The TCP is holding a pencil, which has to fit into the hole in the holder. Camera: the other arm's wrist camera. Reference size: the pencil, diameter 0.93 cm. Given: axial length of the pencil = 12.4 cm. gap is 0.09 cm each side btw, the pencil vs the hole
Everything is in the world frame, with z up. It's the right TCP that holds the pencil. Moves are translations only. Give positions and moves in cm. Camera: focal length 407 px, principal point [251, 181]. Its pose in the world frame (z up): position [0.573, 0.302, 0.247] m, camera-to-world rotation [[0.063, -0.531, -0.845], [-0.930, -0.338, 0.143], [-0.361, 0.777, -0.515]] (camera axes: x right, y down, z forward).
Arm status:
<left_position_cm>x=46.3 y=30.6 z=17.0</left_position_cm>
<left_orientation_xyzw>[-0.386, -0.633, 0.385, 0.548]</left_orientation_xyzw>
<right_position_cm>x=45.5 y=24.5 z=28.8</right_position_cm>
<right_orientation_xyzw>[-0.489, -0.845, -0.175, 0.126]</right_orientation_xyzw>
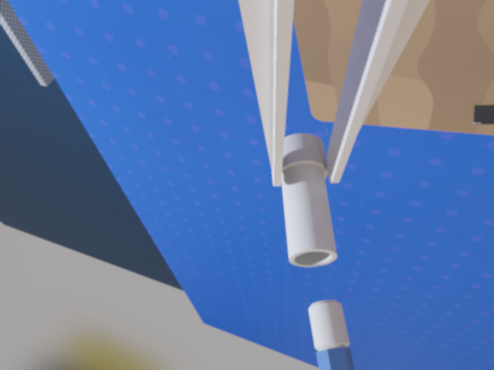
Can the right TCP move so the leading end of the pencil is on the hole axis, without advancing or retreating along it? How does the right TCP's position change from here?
x=0.1 y=0.2 z=0.1
